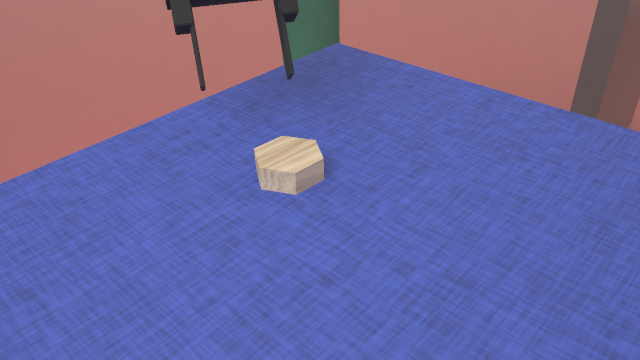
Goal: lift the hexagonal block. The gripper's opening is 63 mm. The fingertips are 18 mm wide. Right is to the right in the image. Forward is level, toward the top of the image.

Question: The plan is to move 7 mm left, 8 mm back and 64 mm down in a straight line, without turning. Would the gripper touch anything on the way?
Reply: Yes
